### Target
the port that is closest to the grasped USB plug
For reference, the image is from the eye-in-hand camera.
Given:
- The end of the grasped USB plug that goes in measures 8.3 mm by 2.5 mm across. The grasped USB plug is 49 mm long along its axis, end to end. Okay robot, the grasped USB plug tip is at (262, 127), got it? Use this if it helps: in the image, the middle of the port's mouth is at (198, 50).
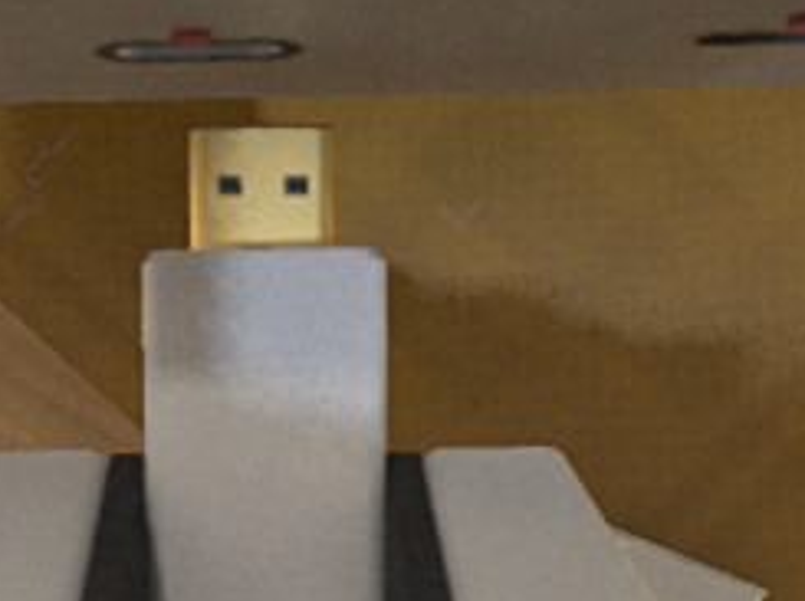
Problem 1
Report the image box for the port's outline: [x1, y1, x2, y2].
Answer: [114, 43, 281, 58]

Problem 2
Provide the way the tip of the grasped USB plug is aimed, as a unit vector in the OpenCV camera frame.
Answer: [-0.01, -0.99, -0.11]

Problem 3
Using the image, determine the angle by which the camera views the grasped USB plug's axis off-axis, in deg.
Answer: 81 deg

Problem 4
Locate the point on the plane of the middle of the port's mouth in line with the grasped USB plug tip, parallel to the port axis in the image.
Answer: (262, 74)

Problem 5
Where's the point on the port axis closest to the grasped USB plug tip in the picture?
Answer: (199, 108)

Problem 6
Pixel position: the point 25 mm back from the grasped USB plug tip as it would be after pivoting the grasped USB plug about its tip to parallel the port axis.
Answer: (265, 572)

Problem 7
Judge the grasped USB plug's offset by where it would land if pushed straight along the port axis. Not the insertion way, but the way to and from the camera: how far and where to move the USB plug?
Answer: 6.3 mm closer to the camera

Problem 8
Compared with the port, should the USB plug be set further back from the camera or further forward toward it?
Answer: Further forward
